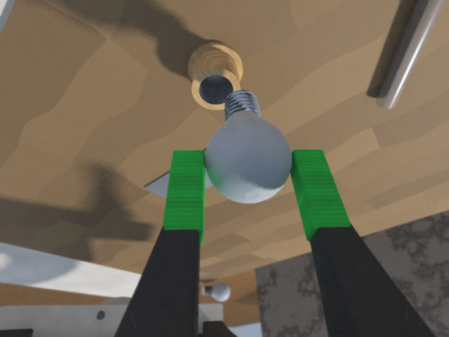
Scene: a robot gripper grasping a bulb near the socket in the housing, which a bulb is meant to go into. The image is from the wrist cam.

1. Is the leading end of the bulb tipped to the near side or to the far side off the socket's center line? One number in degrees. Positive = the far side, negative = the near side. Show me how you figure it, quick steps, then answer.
If it were straight, the bulb would be seen about 38° from end-on
It's seen about 36° from end-on
Its rear end leans 38 - 36 = 2° to the near side, so its leading end points to the far side
Final answer: 2

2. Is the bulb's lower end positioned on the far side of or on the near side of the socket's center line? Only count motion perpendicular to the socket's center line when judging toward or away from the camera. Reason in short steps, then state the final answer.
Leading end at (241,103), socket at (216,90)
Gap along the axis ≈ 11.7 mm
Pushed straight in, it lands at (238,84)
Its miss has a component of 4.3 px to the near side
Scale that way ≈ 2.28 px/mm
Offset = 4.3 / 2.28 = 1.9 mm
Final answer: near side

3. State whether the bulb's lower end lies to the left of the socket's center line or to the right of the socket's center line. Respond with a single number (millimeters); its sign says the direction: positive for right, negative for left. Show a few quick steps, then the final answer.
Leading end at (241,103), socket at (216,90)
Gap along the axis ≈ 11.7 mm
Pushed straight in, it lands at (238,84)
Its miss has a component of 23.0 px right
Scale that way ≈ 2.63 px/mm
Offset = 23.0 / 2.63 = 8.7 mm
Final answer: 8.7
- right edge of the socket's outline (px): (233,89)
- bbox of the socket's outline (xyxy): [198, 74, 233, 104]
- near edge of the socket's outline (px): (214,75)
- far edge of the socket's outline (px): (217,104)
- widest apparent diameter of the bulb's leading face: 33 px
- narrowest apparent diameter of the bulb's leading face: 27 px
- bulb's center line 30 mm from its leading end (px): (248,169)
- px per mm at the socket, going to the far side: 2.2
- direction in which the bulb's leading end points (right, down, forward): [-0.03, -0.76, 0.64]
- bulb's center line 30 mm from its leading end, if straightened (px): (249,171)
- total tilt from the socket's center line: 2°
